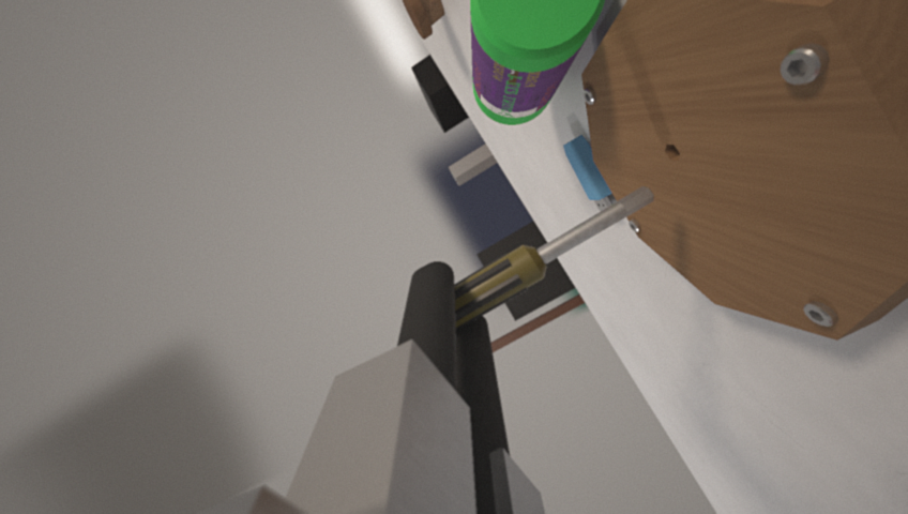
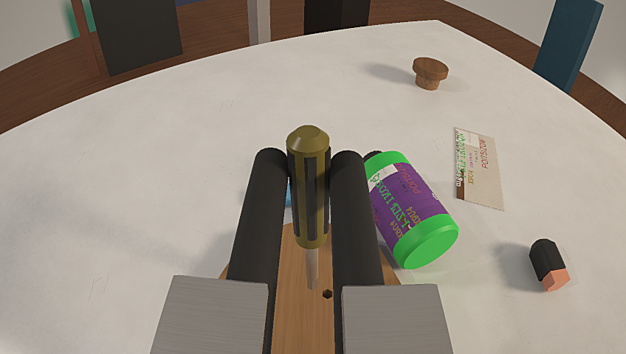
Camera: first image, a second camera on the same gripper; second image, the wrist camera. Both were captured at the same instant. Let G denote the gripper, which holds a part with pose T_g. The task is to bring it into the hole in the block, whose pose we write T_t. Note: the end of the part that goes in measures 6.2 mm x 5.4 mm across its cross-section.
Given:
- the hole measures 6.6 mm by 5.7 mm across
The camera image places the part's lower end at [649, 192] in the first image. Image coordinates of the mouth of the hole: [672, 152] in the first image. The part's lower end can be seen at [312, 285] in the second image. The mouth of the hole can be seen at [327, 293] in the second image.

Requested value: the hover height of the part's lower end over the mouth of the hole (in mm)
10.5 mm

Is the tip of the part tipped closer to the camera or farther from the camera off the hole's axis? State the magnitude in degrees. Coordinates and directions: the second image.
Closer, 2.6°

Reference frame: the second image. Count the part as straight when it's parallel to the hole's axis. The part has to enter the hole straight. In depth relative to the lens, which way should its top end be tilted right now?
Toward the lens

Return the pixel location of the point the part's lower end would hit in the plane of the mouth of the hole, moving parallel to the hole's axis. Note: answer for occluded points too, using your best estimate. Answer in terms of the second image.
[311, 293]

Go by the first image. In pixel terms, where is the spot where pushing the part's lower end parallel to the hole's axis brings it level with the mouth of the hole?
[678, 176]

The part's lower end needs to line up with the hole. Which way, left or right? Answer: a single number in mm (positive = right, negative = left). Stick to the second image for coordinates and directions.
+8.8

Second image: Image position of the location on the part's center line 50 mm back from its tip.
[310, 228]

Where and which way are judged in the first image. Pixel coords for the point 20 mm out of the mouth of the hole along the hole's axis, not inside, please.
[615, 185]

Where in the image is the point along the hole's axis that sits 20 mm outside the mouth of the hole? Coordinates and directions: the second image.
[330, 278]

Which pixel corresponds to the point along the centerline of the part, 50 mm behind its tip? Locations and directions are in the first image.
[519, 269]

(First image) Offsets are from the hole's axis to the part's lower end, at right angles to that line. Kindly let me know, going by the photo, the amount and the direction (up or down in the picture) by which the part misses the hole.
Down, 7.7 mm

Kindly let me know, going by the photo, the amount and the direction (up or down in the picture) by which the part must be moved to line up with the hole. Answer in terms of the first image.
Up, 7.7 mm
